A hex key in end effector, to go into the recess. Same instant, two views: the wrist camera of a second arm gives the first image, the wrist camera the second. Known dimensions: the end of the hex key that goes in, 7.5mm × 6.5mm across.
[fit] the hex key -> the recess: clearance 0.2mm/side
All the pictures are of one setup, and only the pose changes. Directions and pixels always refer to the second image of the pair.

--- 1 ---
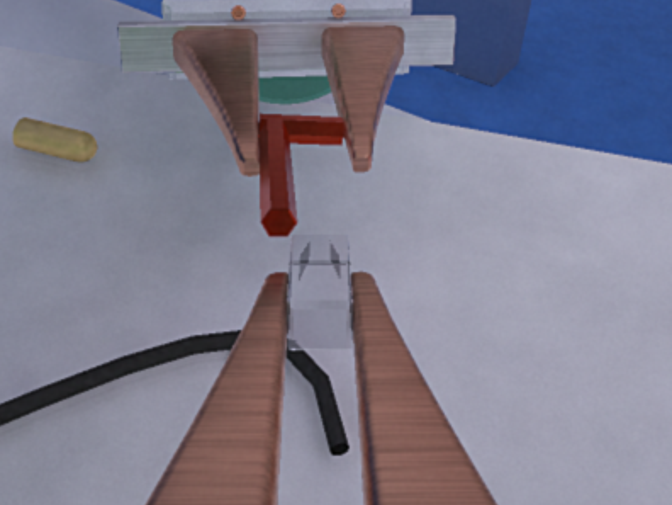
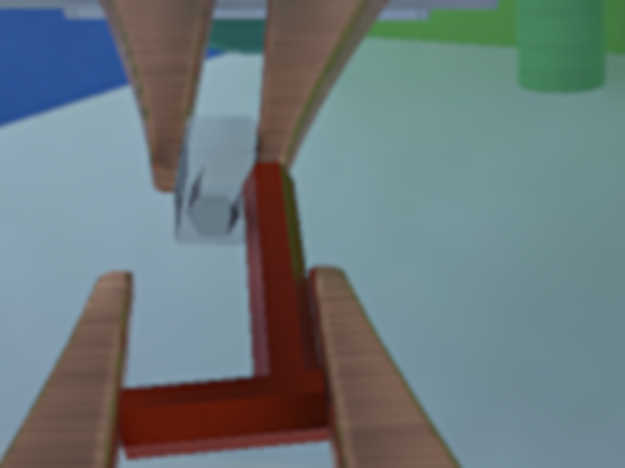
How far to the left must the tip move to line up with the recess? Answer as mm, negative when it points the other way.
7.4
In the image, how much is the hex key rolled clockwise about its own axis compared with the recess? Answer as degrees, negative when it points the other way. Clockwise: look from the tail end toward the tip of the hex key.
-4
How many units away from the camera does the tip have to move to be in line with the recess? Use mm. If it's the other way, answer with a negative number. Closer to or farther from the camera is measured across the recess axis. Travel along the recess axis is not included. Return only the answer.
7.3
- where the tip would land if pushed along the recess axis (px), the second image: (268, 176)

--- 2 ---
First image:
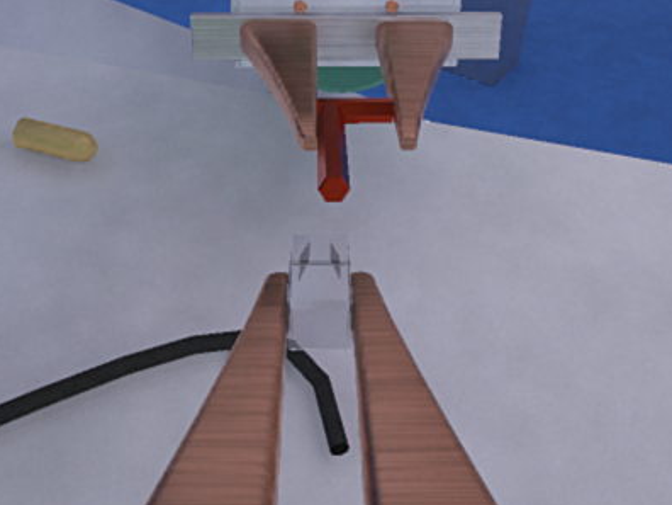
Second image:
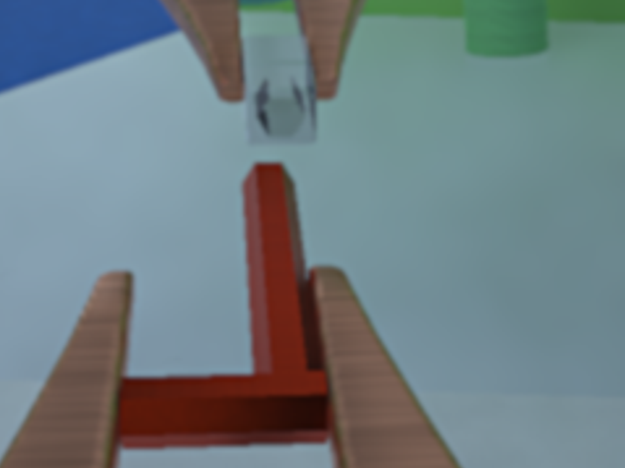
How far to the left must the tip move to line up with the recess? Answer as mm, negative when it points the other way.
-3.1
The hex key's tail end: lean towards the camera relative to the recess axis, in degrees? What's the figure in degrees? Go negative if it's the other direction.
0
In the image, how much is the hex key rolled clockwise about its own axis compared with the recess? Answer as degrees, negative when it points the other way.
0
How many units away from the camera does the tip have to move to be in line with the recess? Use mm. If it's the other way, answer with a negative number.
2.4
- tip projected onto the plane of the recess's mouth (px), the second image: (260, 106)

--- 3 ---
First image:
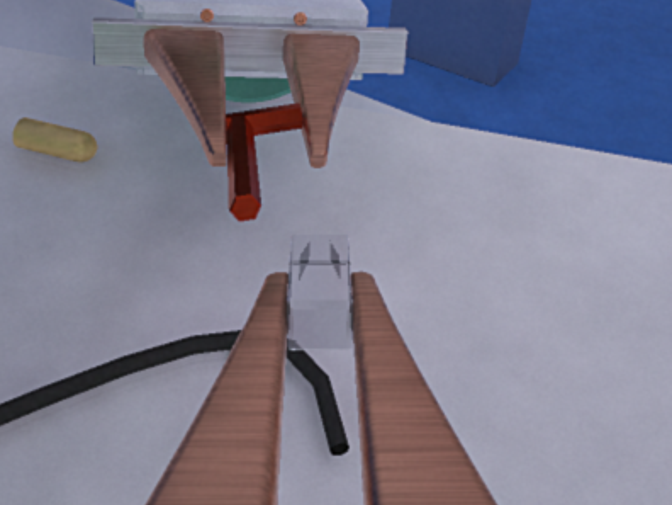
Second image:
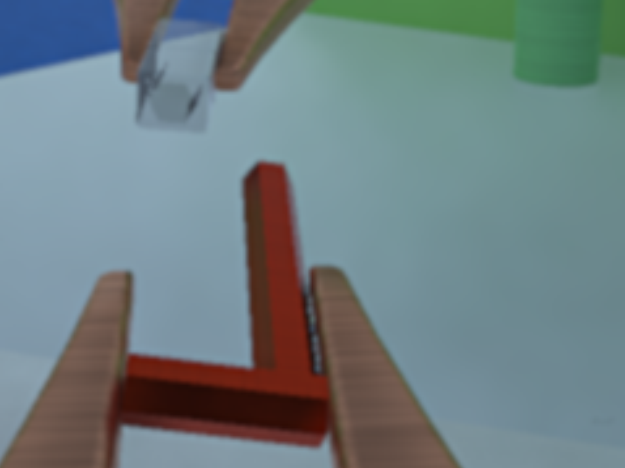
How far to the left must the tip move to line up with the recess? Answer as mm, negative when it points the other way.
16.5
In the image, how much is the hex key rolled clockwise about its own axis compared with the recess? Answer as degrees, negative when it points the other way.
6
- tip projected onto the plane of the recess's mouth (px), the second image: (276, 116)

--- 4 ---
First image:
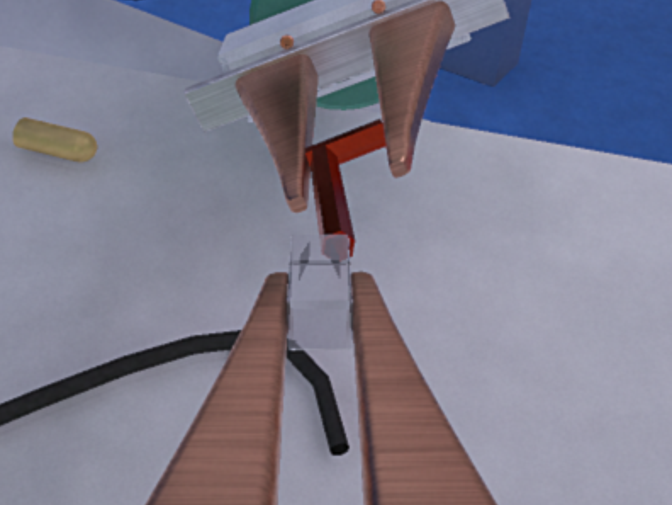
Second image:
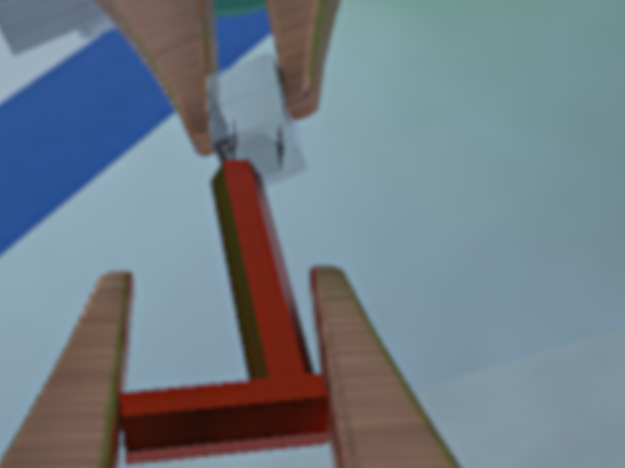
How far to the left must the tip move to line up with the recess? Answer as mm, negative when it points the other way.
-3.7
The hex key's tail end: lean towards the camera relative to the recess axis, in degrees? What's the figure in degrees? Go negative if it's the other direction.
-1
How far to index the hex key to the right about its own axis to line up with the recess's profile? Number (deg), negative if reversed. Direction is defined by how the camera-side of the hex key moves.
-21
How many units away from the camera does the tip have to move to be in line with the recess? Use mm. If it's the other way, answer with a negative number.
-1.2
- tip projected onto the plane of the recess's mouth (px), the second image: (234, 167)
